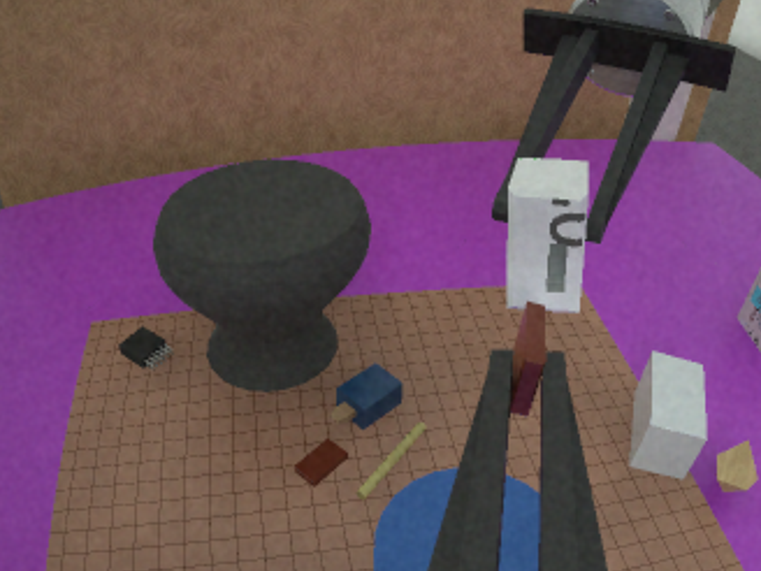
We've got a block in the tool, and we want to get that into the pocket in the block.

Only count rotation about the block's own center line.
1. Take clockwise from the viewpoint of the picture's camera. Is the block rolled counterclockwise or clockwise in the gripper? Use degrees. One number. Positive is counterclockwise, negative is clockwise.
-12
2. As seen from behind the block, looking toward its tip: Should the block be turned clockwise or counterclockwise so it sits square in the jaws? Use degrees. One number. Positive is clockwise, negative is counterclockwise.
-12
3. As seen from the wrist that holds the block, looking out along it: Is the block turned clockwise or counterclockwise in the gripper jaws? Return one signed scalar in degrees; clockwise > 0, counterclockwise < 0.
12
